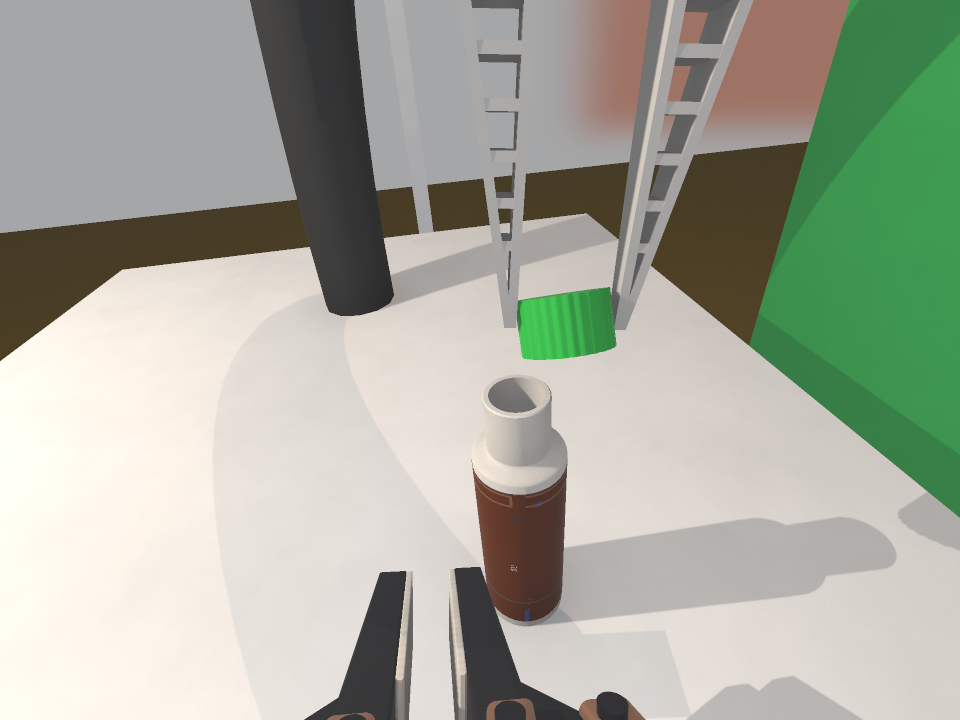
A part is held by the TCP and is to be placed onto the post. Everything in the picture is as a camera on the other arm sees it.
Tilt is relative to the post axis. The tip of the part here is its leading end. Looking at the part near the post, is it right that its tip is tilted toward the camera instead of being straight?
Yes

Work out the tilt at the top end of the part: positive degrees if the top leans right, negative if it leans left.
-7.4°

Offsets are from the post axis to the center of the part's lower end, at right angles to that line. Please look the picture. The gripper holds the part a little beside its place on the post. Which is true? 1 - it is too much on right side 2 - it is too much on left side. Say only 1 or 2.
1

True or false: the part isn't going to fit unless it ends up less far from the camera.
True

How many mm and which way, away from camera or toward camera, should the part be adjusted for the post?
1.8 mm toward the camera.

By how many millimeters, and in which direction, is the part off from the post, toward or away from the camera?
1.8 mm away from the camera
